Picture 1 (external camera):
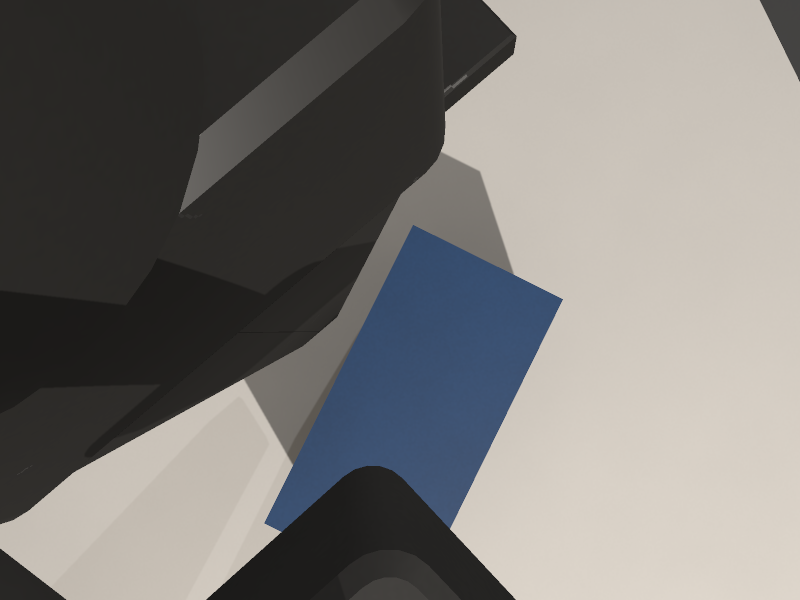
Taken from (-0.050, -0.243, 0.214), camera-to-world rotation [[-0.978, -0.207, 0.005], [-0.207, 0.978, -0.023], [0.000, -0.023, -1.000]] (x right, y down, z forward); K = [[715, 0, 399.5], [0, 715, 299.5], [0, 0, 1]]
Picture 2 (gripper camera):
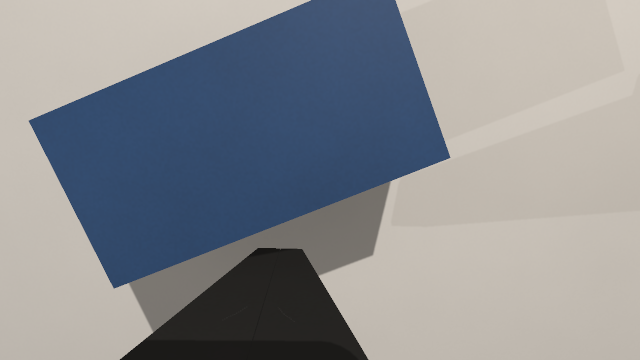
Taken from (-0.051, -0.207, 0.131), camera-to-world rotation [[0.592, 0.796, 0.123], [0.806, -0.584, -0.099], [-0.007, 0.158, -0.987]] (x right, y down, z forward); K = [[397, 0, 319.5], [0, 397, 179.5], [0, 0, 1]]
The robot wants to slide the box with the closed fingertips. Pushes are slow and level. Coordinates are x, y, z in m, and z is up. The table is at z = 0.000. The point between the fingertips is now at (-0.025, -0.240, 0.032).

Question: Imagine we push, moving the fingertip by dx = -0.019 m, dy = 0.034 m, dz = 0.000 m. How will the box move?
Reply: It slides, and turns counterclockwise by about 20° (seen from above).

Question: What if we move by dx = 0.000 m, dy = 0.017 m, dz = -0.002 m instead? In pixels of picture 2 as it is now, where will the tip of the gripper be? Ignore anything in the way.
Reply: (332, 233)
